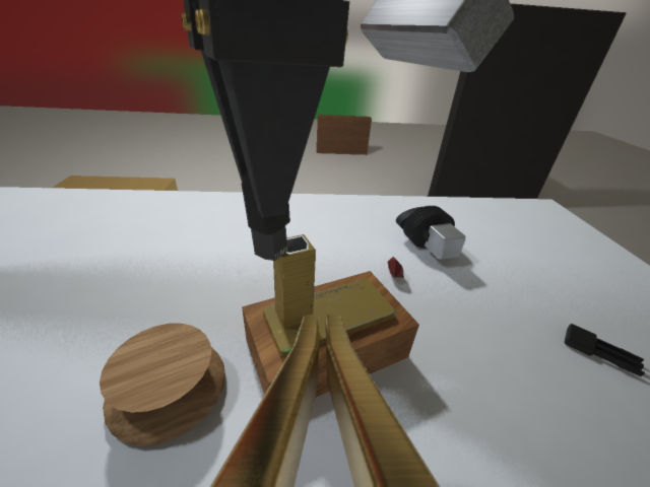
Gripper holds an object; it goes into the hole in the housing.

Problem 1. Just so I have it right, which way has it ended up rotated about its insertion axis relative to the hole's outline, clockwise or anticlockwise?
Anticlockwise

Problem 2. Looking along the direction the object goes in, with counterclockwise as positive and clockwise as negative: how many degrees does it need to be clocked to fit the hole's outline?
-30°

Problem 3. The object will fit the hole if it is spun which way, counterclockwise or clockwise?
clockwise

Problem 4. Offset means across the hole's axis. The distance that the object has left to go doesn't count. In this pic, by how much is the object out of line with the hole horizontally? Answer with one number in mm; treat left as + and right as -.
+11.3 mm

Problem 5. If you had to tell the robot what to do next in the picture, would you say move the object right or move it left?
I'd say move it right.

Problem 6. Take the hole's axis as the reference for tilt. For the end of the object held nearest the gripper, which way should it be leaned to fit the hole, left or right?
right

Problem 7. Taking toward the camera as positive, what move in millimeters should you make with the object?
-7.3 mm

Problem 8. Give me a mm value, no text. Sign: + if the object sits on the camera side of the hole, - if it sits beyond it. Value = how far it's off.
7.3

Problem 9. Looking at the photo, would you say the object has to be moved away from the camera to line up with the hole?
Yes
